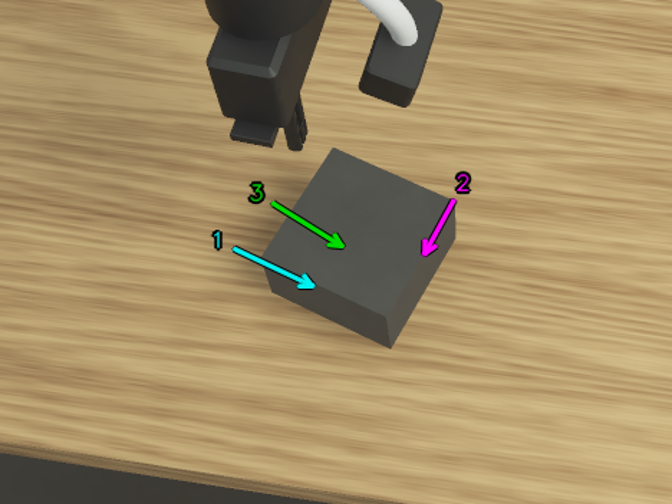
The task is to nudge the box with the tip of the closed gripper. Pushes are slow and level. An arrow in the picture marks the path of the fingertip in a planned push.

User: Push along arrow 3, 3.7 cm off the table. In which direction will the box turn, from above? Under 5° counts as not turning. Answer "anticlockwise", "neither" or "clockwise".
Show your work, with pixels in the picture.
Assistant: The push goes from [273, 203] to [341, 246].
In the picture, it goes mostly right.
The center of mass is at [361, 247]. Projected to the push's height, it's at [360, 238].
The push's line passes below the center of mass.
Pushing right, below the center of mass, turns it counterclockwise.
Answer: anticlockwise
